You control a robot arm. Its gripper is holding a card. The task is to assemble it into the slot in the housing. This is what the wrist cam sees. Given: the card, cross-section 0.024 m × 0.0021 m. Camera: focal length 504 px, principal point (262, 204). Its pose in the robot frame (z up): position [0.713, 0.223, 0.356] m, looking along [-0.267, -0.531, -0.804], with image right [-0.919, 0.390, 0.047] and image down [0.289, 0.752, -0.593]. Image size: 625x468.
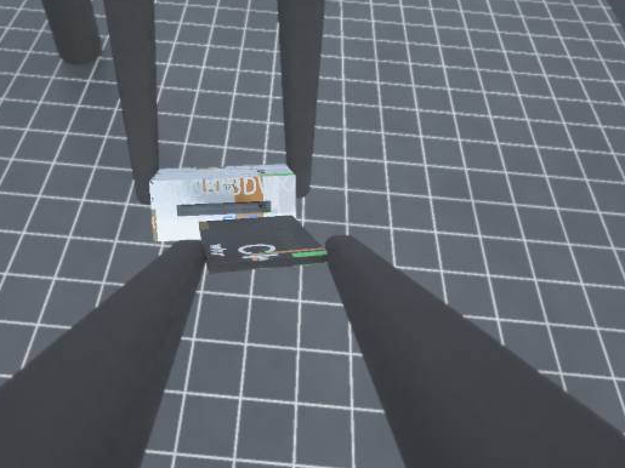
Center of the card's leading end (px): (245, 221)
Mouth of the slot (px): (224, 208)
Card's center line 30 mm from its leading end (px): (267, 260)
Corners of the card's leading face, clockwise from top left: (198, 221), (291, 214), (291, 222), (199, 229)
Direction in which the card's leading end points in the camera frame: [-0.17, -0.22, 0.96]
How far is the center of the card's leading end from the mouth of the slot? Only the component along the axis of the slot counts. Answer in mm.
Hard to tell when looking along the axis: probably 0 to 15 mm. A side view would help.
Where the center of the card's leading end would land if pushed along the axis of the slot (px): (244, 215)
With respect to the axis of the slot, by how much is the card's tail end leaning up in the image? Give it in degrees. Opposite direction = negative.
-1
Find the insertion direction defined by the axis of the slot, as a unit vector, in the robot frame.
[-0.26, -0.70, -0.66]
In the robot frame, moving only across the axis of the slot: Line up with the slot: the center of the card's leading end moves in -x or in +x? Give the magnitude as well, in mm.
+x, 4.7 mm
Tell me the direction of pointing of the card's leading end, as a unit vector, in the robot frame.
[-0.16, -0.74, -0.65]
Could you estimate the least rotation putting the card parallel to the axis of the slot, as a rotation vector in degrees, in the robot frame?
[2, 3, -4]
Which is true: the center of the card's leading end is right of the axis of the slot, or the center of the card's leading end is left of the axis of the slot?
Right
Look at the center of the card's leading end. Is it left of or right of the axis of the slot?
Right
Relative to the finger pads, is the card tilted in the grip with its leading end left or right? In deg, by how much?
Left, 10°
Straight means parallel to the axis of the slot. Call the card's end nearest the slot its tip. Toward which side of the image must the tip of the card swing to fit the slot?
Right
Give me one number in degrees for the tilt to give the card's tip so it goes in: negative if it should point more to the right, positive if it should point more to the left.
-6°
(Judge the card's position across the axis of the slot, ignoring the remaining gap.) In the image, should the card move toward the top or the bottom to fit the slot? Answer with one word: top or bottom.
top
